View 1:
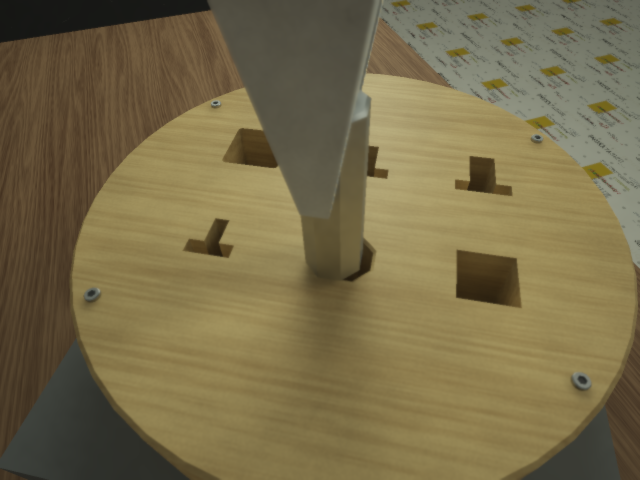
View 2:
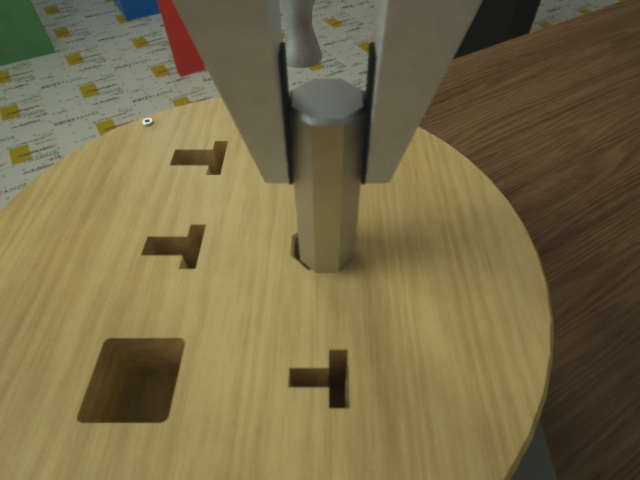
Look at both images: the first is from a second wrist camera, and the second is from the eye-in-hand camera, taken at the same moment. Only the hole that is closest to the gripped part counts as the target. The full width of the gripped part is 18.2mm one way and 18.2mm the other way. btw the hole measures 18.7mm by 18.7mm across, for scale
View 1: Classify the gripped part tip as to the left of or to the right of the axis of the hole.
left

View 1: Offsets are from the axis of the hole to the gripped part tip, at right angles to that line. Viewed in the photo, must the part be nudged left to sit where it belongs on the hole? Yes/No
No

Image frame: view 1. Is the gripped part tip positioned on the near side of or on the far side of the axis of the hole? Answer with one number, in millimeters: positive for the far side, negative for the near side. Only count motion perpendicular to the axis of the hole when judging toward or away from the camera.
-1.7

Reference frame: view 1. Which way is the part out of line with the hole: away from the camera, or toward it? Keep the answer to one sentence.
It is out of line toward the camera.

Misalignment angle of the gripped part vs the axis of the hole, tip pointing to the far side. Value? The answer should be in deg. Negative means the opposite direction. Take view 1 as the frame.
0

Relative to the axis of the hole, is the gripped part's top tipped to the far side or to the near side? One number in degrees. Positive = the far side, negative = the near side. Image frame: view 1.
0
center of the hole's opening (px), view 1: [345, 255]
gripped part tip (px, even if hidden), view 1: [334, 259]
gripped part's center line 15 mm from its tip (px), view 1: [333, 229]
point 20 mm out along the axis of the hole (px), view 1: [346, 215]
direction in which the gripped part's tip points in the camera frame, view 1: [0.03, 0.64, 0.77]
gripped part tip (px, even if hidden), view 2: [327, 252]
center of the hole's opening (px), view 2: [320, 245]
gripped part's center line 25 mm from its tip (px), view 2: [327, 202]
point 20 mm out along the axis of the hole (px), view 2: [319, 205]
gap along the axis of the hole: 0.3 mm
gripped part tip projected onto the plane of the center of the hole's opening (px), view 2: [327, 253]
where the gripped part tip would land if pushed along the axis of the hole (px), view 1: [334, 259]

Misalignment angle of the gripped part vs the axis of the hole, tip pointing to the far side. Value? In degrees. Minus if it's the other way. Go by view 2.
1

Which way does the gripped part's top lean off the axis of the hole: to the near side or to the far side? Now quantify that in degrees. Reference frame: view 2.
1° to the near side
